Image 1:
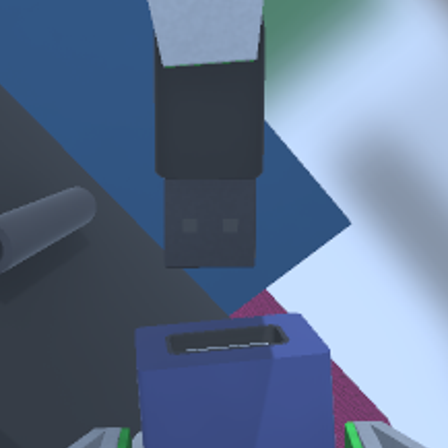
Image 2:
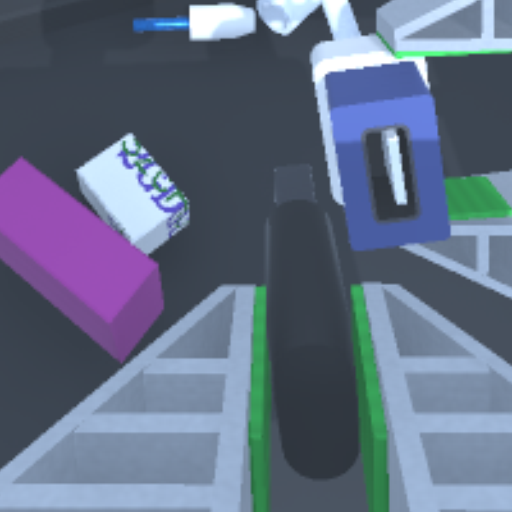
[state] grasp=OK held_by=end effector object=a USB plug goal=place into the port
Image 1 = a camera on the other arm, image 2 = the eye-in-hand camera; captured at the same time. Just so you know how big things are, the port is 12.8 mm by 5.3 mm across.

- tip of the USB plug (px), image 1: (208, 263)
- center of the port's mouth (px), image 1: (225, 339)
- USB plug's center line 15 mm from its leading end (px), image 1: (209, 152)
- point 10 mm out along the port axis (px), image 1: (220, 254)
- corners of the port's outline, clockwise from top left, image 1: (169, 336), (274, 326), (285, 342), (172, 353)
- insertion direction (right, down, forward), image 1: [0.07, 0.99, 0.09]
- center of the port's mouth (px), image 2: (391, 174)
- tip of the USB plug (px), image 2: (297, 209)
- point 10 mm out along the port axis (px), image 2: (402, 214)
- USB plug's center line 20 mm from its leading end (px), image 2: (305, 298)
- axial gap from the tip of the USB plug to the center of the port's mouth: 6 mm
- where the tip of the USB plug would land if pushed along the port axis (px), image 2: (296, 187)
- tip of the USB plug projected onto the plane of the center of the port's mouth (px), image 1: (211, 305)
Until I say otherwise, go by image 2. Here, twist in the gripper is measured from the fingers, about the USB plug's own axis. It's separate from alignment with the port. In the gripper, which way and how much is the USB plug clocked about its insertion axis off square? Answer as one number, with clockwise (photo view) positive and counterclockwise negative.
-4°
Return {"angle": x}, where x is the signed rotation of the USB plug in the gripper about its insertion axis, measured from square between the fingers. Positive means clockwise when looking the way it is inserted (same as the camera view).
{"angle": -4}
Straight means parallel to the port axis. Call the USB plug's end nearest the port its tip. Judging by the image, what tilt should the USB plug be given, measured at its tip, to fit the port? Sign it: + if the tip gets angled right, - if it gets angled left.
2°
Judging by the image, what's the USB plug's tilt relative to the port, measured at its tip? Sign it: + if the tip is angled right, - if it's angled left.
-2°
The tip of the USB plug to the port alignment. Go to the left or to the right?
right
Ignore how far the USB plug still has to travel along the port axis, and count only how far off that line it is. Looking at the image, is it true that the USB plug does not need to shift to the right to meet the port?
No
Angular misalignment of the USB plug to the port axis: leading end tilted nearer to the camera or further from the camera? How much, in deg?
further, 4°
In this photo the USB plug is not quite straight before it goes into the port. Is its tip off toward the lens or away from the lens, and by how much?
Away from the lens, 4°
